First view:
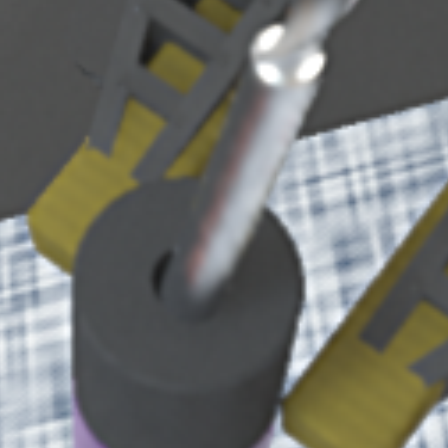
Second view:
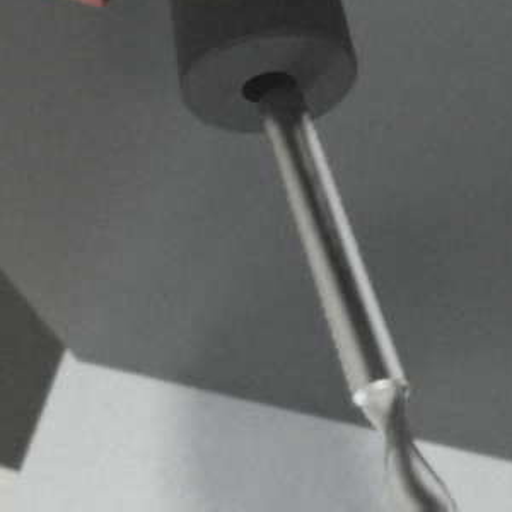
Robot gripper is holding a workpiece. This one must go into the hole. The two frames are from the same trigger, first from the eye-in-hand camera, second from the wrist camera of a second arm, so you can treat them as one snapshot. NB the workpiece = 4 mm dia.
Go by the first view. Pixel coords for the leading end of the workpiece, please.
(189, 298)
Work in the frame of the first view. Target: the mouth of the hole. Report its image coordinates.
(188, 279)
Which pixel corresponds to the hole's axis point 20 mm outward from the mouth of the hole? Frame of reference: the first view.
(204, 133)
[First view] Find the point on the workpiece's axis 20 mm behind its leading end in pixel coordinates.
(258, 133)
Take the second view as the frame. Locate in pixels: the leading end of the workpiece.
(278, 98)
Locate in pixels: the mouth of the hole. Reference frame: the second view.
(269, 87)
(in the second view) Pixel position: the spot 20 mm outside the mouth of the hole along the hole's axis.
(310, 305)
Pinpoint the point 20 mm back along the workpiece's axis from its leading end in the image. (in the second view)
(348, 296)
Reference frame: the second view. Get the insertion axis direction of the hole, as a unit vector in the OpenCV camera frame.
[-0.04, -0.82, 0.57]
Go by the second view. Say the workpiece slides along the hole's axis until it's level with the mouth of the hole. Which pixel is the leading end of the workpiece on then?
(278, 95)
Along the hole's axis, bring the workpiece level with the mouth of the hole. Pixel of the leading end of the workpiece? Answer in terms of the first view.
(189, 300)
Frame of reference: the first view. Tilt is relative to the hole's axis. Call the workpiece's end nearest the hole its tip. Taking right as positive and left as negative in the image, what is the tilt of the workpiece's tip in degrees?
-8°
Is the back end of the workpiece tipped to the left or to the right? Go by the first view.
right
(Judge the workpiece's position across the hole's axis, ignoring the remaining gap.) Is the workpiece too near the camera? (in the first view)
Yes
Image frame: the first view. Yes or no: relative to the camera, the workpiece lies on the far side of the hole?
No
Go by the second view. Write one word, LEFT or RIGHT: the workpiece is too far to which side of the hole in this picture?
RIGHT
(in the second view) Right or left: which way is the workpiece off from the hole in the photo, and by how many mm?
Right, 1 mm
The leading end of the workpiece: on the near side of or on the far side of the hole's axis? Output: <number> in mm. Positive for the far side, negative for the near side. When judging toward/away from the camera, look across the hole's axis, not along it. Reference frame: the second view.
1
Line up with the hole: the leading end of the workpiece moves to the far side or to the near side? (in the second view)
near side
